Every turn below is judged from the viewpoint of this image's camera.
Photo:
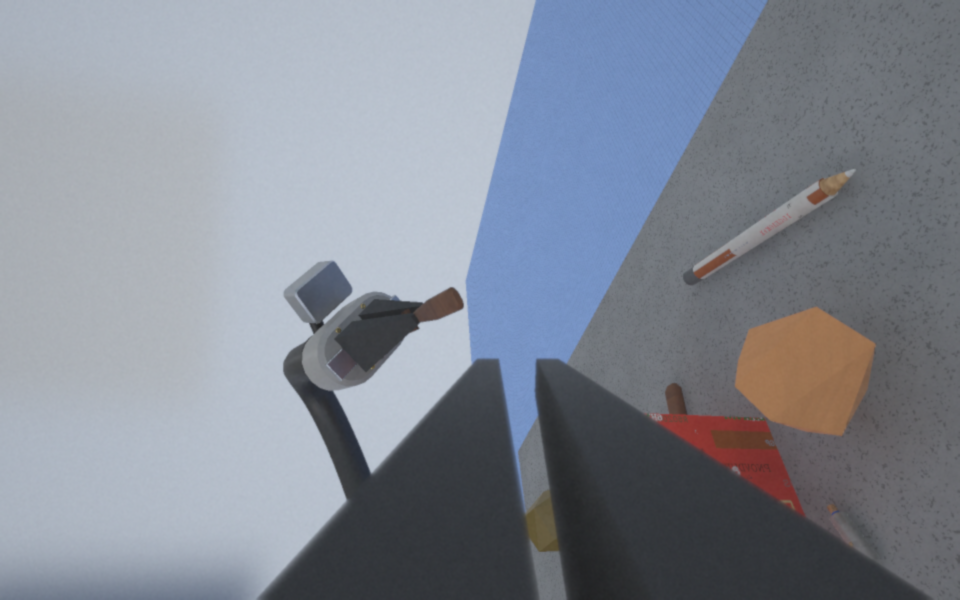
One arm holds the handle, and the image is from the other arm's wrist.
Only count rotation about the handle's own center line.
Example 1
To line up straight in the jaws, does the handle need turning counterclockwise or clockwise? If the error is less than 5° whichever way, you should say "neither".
Counterclockwise
